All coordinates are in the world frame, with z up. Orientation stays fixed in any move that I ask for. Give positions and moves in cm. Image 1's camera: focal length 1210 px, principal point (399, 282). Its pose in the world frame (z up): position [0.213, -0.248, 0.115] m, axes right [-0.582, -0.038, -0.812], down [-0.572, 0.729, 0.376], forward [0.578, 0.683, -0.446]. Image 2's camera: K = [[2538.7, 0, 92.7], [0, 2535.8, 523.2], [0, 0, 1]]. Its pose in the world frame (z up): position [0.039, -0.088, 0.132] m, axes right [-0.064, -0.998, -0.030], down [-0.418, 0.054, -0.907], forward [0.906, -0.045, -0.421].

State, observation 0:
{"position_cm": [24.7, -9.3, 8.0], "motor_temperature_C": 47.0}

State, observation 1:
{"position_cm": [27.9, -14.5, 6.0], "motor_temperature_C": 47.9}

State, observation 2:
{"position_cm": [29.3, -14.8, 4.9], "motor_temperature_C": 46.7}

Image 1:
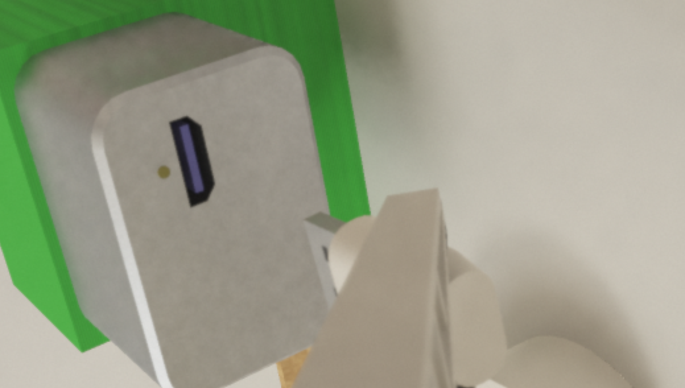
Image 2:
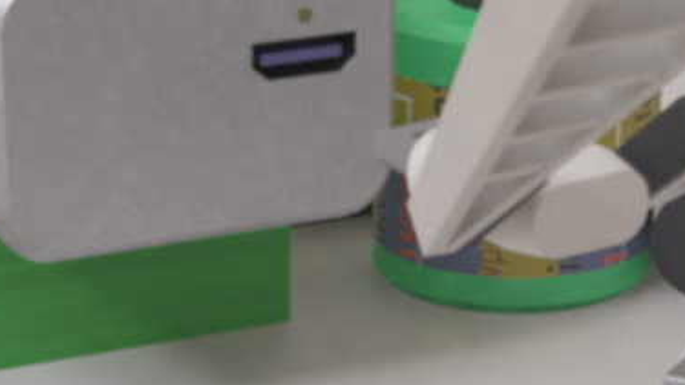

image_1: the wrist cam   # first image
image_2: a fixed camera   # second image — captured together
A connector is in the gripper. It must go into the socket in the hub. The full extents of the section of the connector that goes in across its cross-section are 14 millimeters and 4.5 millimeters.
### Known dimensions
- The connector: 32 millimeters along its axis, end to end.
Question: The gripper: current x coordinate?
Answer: 29.3 cm
